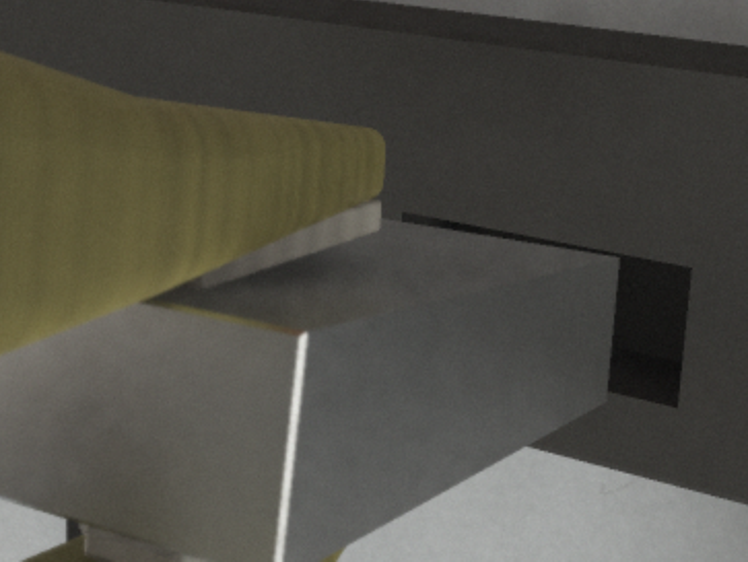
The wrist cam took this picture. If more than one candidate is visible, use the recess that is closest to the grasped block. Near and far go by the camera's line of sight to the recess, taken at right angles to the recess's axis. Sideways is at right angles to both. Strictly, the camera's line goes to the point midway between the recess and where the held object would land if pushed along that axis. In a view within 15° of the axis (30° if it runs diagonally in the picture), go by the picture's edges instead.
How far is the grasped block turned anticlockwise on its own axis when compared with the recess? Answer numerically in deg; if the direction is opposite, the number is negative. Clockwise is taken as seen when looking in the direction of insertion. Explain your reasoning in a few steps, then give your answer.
Across its tip, its midline runs from [447, 367] to [461, 231]
Matched to the recess, that would run from [445, 367] to [463, 231]
So it's rolled about 2° anticlockwise
So: 2
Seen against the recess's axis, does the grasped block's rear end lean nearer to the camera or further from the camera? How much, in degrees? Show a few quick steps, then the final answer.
Tip at [454, 299]
30 mm back along its center line: [241, 350]
If it were straight, that would be at [233, 407]
The difference has a component of 30.2 px nearer to the camera
At about 17.16 px/mm, that's 30.2 / 17.16 = 1.8 mm
Its rear end leans asin(1.8 / 30) = 3° that way, so its tip points further from the camera
So: Nearer, 3 deg
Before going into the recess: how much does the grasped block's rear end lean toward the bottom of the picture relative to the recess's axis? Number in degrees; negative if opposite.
-4
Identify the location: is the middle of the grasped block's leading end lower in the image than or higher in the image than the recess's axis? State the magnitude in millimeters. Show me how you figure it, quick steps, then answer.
Tip at [454, 299], recess at [533, 305]
Gap along the axis ≈ 15.3 mm
Pushed straight in, it lands at [527, 263]
Its miss has a component of 39.7 px toward the top of the picture
Scale that way ≈ 13.6 px/mm
Offset = 39.7 / 13.6 = 2.9 mm
So: Higher, 2.9 mm
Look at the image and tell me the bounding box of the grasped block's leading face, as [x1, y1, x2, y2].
[303, 207, 620, 401]
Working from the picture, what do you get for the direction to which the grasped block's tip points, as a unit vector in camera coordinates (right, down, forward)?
[0.46, 0.12, 0.88]
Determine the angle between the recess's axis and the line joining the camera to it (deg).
22 deg
